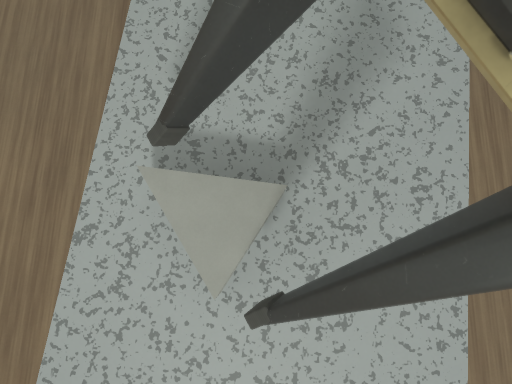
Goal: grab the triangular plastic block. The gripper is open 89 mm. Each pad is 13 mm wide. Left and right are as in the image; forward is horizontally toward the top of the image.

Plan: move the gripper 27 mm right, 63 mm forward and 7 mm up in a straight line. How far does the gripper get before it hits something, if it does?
All the way
